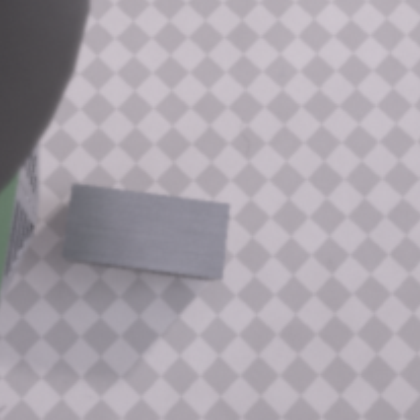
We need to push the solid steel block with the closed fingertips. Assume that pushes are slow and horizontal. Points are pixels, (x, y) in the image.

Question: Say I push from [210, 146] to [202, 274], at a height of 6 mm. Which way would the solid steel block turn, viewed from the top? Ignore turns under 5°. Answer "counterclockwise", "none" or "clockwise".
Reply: clockwise
